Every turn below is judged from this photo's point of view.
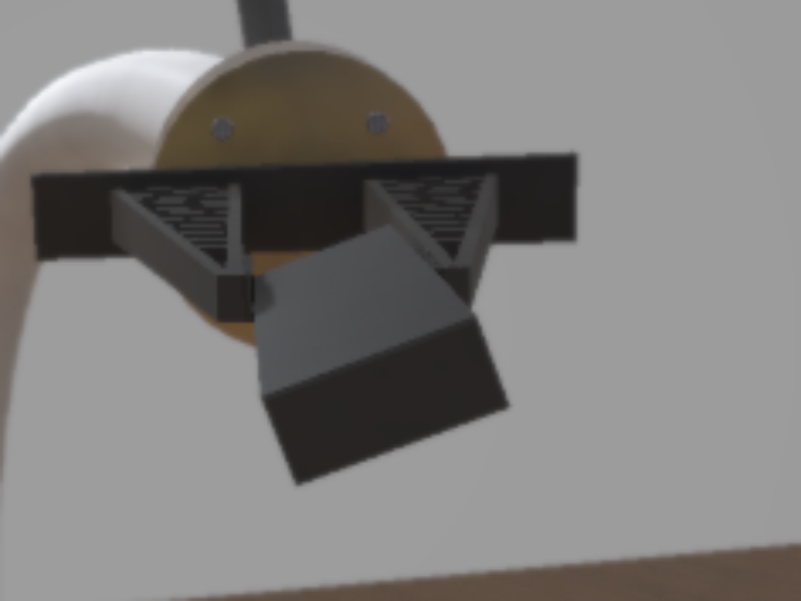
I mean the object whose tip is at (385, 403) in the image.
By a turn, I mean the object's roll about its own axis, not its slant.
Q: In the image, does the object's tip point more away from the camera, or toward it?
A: toward

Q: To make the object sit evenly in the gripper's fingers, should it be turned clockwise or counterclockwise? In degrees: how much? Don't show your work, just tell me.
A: clockwise, 20°

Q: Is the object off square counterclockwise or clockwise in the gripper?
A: counterclockwise
